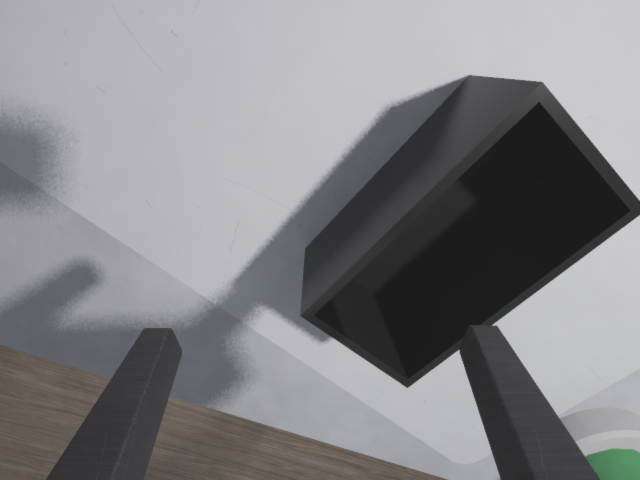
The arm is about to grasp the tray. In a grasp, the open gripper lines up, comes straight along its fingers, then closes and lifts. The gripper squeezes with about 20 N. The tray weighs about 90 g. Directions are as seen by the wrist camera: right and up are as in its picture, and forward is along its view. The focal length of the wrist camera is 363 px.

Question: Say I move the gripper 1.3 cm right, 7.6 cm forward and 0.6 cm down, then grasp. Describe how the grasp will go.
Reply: A finger hits the tray on the way in.

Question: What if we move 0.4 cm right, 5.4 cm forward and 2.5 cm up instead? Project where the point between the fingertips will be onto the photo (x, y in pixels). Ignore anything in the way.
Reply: [329, 247]

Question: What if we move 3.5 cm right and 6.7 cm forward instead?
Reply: [395, 299]

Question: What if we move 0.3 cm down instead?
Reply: [320, 349]
